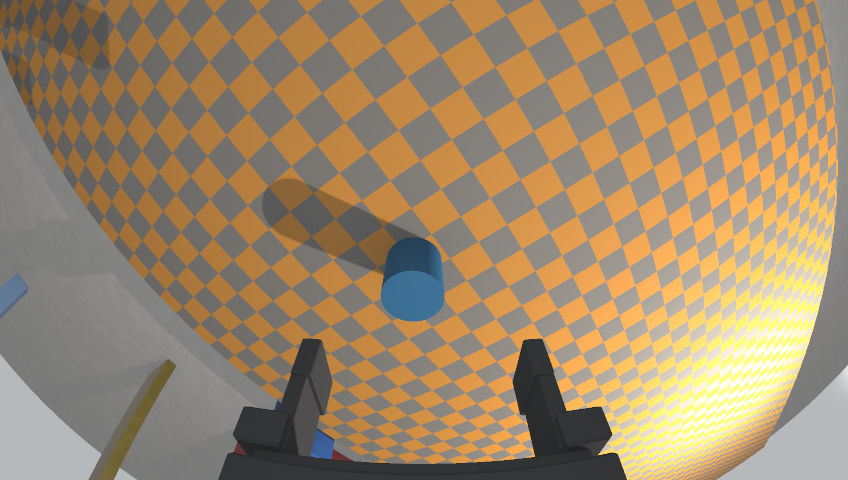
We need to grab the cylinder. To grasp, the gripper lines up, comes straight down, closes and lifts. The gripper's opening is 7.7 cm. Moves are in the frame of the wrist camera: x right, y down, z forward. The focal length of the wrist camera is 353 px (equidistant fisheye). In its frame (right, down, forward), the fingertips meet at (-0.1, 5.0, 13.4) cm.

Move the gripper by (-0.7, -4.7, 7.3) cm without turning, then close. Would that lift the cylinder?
No.

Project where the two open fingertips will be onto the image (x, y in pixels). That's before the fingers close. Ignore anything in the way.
(346, 244) and (475, 244)

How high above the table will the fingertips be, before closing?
2.4 cm
